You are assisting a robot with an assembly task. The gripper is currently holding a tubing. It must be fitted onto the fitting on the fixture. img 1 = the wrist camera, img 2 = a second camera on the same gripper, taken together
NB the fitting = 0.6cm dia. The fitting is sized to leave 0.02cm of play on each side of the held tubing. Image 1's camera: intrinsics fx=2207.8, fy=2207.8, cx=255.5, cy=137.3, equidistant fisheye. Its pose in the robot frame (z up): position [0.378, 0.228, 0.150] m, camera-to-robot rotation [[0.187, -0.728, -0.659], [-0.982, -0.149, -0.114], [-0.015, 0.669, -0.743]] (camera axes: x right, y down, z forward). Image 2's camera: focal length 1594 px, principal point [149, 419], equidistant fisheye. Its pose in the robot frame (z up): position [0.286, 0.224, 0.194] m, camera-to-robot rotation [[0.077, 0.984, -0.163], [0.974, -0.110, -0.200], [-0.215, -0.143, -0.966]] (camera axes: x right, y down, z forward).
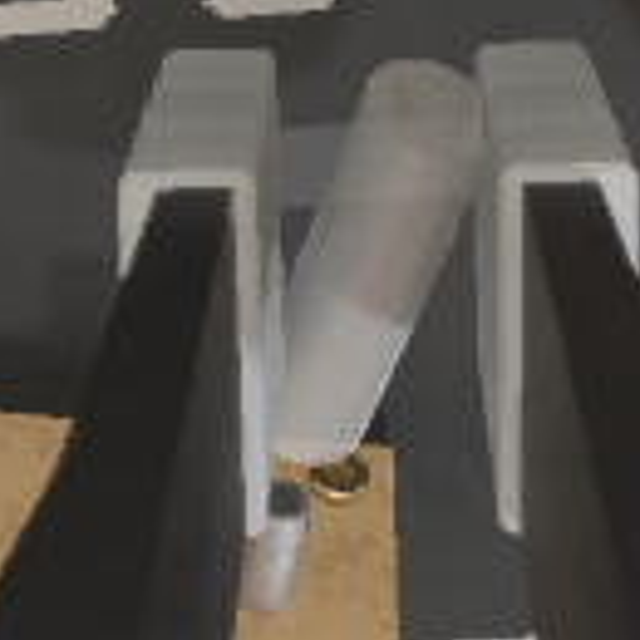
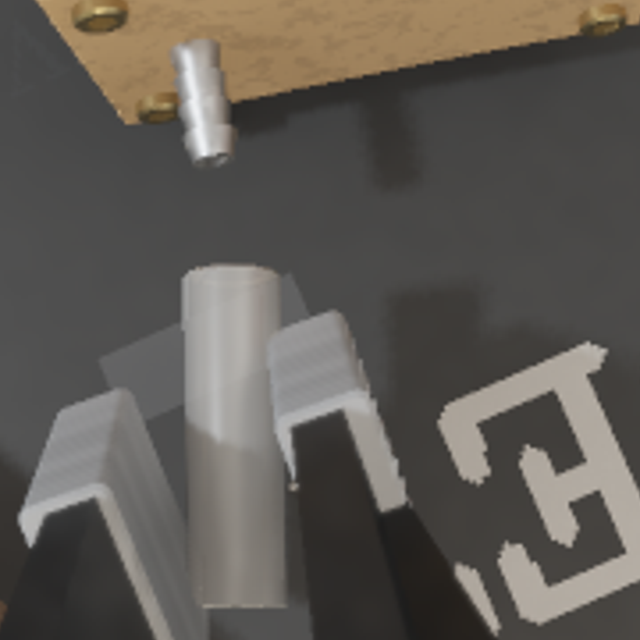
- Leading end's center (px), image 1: [301, 417]
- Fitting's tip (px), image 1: [282, 499]
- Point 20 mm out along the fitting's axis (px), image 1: [313, 345]
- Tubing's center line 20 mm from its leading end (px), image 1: [373, 250]
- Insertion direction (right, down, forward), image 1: [-0.12, 0.74, 0.67]
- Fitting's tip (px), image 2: [213, 161]
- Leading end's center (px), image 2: [231, 275]
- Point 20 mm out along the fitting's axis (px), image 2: [243, 336]
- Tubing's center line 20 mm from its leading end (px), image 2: [234, 463]
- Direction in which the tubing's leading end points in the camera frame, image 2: [-0.01, -0.99, 0.15]
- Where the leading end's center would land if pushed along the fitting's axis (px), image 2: [211, 154]
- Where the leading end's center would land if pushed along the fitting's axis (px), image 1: [280, 520]
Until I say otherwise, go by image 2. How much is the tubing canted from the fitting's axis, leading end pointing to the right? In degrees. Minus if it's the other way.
8.2
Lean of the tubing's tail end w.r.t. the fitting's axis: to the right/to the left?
Left
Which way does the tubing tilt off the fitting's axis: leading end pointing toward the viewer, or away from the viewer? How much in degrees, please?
1.0 degrees toward
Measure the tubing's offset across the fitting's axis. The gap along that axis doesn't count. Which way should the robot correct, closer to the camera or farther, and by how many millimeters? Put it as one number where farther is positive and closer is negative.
+2.3 mm
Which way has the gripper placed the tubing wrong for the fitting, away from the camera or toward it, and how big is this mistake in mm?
Toward the camera, 2.3 mm.
